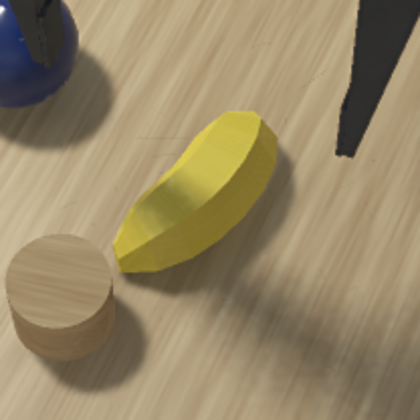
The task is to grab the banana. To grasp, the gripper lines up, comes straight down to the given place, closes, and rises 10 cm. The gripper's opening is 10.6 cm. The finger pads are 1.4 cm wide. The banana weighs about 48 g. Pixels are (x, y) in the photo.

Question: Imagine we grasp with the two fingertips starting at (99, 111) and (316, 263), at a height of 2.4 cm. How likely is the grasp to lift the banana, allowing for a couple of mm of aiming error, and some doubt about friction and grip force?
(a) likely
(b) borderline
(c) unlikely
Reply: b
